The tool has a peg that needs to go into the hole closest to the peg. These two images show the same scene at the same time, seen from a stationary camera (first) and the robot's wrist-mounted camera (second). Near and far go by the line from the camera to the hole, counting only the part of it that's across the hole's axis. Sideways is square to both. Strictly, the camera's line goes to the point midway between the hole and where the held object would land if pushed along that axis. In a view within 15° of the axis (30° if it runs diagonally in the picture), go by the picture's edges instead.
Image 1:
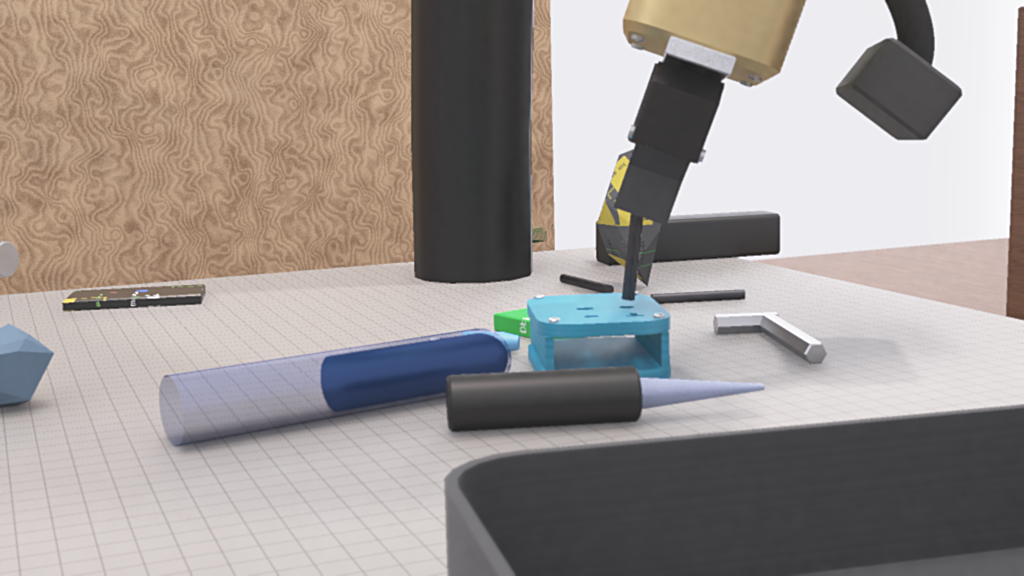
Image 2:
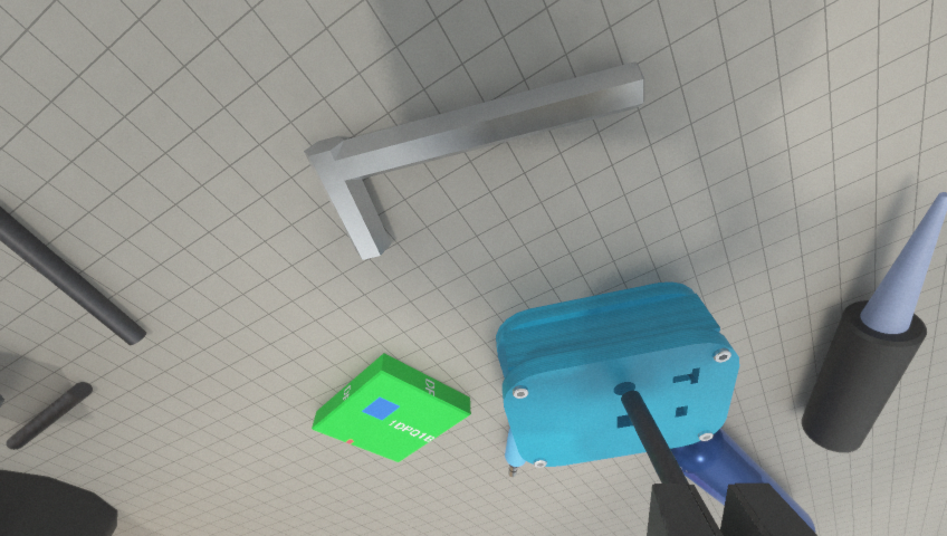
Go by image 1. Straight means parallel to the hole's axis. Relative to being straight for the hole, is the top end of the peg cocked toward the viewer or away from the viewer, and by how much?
Toward the viewer, 3°
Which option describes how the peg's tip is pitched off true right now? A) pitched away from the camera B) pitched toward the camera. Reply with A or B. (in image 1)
A
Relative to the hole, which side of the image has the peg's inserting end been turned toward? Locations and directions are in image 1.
Left
